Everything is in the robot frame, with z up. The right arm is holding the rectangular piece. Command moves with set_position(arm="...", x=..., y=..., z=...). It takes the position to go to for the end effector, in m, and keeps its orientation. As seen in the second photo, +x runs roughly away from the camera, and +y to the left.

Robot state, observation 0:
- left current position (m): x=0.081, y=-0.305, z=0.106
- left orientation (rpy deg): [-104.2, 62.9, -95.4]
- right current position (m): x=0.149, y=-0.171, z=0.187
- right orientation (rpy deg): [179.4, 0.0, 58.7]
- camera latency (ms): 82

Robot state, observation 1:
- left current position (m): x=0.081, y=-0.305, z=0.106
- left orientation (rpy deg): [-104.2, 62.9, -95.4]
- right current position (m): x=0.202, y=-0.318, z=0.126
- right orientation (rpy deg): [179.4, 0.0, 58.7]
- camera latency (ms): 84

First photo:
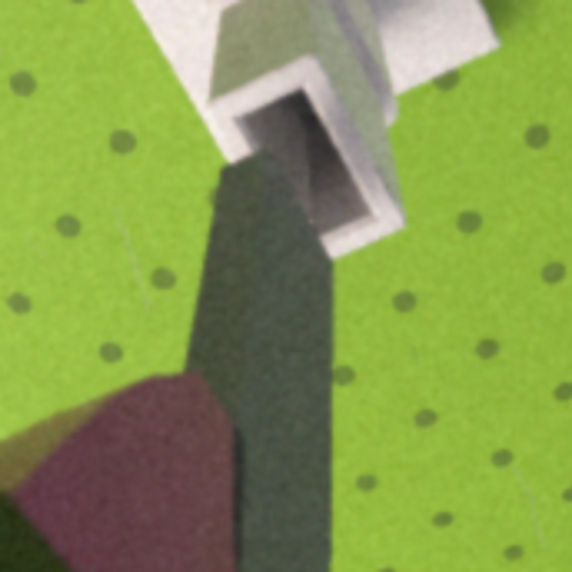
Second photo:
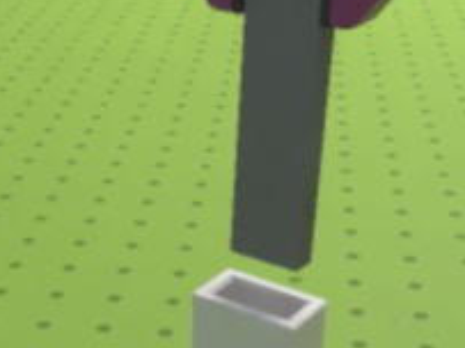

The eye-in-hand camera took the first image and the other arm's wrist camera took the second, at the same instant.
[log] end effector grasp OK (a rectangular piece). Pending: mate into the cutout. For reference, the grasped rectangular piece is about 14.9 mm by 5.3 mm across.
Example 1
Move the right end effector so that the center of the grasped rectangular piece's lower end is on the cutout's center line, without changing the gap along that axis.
set_position(arm="right", x=0.199, y=-0.316, z=0.126)

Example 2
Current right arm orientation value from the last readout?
[179.4, 0.0, 58.7]

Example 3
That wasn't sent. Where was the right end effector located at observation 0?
x=0.149, y=-0.171, z=0.187

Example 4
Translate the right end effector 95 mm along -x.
set_position(arm="right", x=0.107, y=-0.318, z=0.126)
